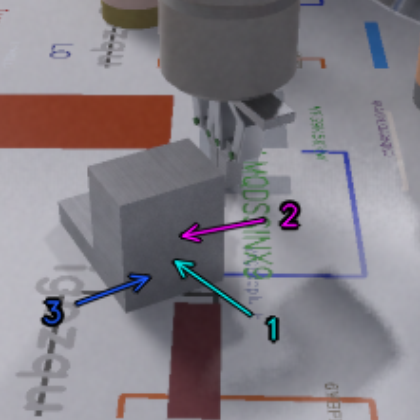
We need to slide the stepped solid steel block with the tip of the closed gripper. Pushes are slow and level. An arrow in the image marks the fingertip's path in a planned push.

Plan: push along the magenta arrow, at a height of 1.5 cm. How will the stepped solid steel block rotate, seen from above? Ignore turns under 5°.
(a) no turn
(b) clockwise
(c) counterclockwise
a
